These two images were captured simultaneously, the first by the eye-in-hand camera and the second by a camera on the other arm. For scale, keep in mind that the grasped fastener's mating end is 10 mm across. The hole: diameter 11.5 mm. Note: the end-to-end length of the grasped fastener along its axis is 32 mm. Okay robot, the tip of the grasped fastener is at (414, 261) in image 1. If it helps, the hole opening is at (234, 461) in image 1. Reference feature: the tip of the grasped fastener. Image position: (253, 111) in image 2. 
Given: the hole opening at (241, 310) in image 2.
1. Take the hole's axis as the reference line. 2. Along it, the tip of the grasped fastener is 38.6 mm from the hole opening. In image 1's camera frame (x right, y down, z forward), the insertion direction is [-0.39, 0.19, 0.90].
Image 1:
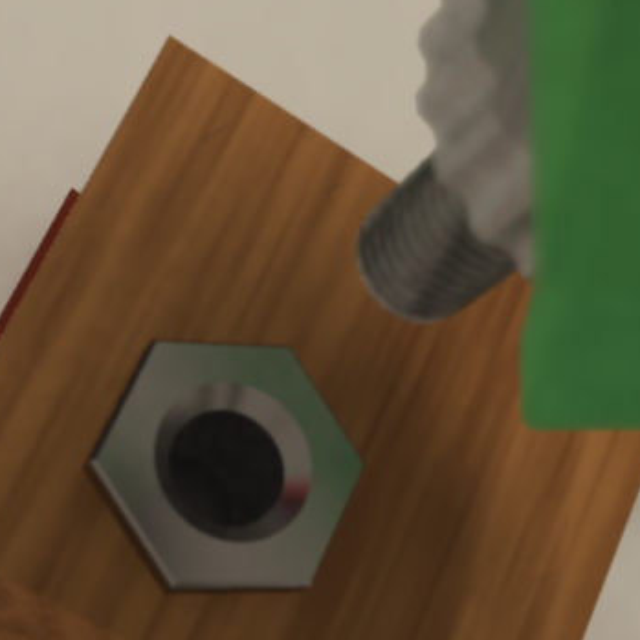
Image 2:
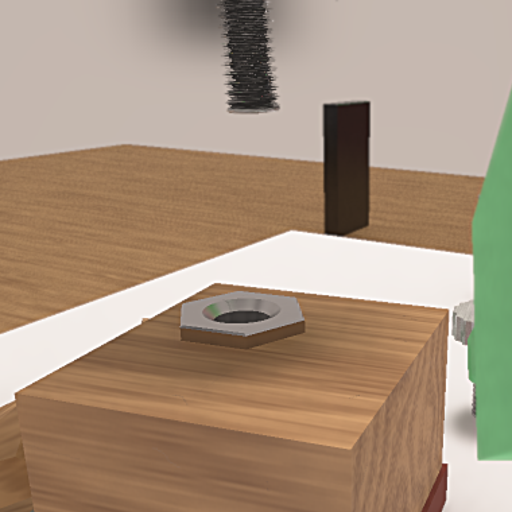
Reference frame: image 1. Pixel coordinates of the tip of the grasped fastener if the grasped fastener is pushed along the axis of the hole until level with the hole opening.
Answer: (243, 421)
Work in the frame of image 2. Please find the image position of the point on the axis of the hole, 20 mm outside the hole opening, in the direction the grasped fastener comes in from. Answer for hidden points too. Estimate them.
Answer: (236, 211)
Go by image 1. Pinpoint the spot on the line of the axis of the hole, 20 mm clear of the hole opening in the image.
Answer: (311, 393)
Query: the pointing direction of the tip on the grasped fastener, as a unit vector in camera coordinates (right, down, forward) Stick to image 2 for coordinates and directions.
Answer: [0.02, 0.93, 0.36]
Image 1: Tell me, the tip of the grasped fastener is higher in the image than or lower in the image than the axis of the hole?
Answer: Higher
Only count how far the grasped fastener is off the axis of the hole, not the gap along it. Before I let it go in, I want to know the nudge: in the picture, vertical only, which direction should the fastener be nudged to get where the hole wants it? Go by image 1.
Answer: Down
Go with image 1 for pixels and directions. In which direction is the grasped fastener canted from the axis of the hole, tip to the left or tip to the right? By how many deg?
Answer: Left, 1.0 degrees
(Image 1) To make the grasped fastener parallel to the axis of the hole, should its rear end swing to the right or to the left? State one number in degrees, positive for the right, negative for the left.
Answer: -1.0
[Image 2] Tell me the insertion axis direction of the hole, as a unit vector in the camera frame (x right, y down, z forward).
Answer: [-0.02, 0.94, 0.34]
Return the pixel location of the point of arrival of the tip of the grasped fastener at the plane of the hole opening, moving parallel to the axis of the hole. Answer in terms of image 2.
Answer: (262, 311)
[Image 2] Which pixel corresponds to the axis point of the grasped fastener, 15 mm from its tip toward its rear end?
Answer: (245, 22)
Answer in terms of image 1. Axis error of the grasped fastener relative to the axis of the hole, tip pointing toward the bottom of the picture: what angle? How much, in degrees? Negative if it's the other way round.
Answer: -2.7
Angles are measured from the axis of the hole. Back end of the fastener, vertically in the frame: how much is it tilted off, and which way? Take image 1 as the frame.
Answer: 2.7°, down
